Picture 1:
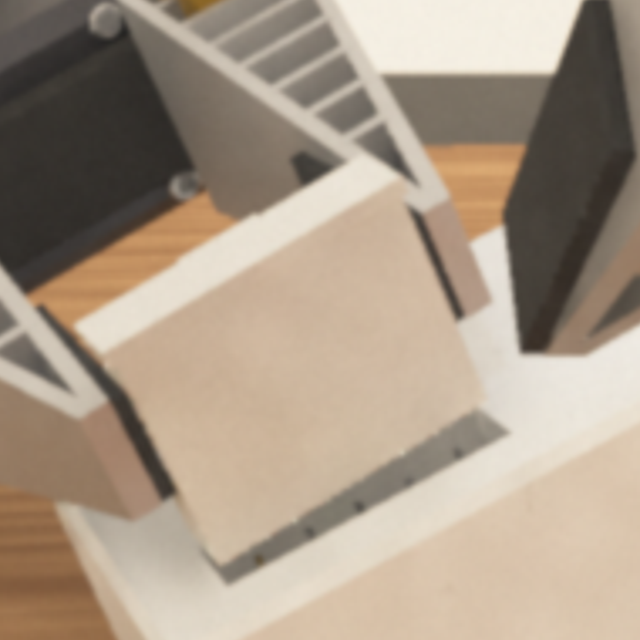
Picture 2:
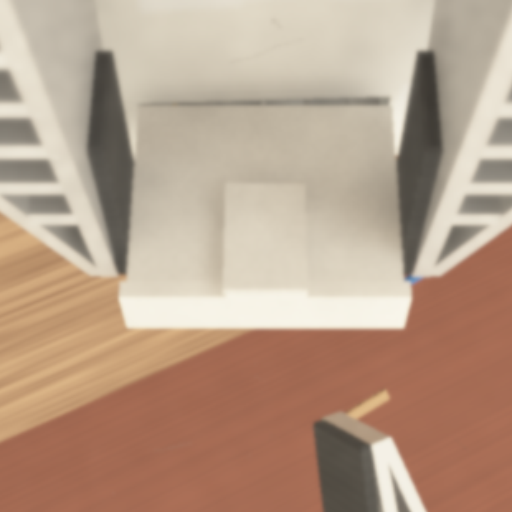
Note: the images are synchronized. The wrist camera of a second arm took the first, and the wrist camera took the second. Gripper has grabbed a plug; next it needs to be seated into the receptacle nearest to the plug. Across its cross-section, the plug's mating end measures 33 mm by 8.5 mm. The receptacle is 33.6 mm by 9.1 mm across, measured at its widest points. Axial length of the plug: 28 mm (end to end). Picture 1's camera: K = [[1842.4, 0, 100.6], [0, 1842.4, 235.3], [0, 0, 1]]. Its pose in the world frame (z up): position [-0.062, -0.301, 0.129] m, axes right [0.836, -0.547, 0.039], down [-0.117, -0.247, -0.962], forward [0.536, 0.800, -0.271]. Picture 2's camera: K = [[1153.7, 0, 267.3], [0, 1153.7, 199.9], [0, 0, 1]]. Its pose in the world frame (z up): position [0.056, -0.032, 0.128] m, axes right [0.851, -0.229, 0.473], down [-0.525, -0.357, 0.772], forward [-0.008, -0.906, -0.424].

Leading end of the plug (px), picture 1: (339, 468)
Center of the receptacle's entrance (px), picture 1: (353, 491)
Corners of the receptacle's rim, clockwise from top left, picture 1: (197, 548), (471, 401), (512, 433), (227, 586)
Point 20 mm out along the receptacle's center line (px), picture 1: (289, 330)
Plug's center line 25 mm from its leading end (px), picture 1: (246, 272)
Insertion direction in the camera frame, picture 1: [0.37, 0.85, 0.36]
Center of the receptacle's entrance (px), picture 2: (264, 119)
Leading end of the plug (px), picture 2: (265, 122)
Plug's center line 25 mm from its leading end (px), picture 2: (265, 293)
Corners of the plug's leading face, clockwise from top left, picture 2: (138, 104), (392, 104), (386, 139), (144, 139)
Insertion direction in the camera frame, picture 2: [-0.06, -0.87, 0.49]
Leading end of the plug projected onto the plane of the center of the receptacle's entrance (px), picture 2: (264, 110)
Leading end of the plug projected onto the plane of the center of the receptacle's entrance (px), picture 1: (345, 482)
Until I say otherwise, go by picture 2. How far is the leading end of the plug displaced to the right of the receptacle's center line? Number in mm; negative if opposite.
0.2
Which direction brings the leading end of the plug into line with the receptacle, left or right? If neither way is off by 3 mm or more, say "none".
none
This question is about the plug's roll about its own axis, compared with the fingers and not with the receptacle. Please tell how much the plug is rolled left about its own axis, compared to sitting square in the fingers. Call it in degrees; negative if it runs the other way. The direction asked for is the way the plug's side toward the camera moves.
0
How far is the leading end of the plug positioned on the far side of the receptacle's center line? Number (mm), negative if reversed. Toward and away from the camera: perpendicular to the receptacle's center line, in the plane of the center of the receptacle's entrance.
-2.1
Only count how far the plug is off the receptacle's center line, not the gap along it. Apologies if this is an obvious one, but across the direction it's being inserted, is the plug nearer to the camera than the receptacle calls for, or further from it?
nearer
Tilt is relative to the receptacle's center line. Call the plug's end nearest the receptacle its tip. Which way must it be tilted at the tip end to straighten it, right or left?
left
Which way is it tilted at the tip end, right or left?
right
